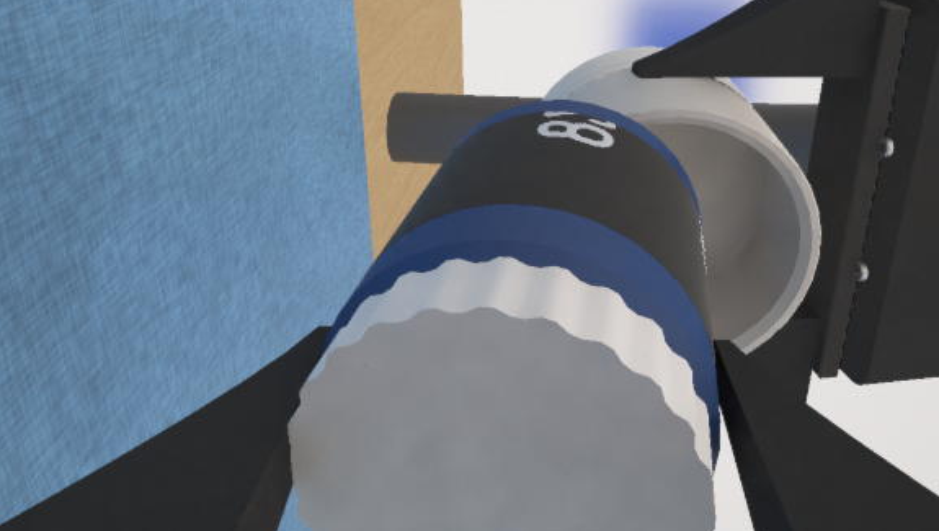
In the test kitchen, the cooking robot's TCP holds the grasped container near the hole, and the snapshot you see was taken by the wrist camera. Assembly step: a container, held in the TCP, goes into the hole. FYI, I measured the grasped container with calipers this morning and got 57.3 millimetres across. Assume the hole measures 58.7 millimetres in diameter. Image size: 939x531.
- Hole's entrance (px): (667, 251)
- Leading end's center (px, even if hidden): (563, 225)
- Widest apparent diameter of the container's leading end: 251 px
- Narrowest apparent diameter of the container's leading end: 223 px
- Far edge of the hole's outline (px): (685, 361)
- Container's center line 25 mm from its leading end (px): (547, 284)
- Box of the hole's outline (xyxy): [535, 127, 802, 363]
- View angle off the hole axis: 30 degrees
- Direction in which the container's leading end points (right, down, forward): [0.17, -0.35, 0.92]
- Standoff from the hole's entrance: 4 mm
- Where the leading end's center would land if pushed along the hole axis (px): (563, 217)
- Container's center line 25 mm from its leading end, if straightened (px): (567, 287)
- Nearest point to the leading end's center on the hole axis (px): (670, 260)
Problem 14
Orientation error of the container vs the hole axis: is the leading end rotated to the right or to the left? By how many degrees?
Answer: 8 degrees right
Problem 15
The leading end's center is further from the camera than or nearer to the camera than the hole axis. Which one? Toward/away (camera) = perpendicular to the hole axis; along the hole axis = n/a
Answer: Nearer
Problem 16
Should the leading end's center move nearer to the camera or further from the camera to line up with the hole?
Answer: Further
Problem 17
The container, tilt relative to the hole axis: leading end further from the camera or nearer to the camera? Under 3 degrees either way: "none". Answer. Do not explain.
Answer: none
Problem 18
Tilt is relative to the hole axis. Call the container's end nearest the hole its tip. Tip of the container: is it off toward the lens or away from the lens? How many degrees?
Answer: Away from the lens, 2°
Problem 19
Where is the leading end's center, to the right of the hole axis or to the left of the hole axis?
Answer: Left
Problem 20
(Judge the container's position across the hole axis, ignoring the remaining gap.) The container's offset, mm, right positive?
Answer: -21 mm
